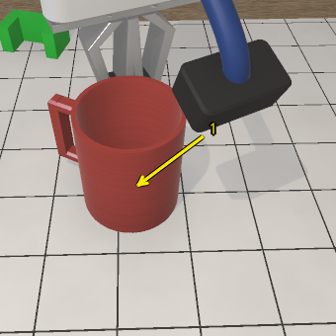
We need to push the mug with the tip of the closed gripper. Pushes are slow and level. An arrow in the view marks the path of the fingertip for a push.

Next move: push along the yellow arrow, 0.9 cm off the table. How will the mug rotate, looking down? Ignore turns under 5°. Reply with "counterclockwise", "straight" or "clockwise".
clockwise
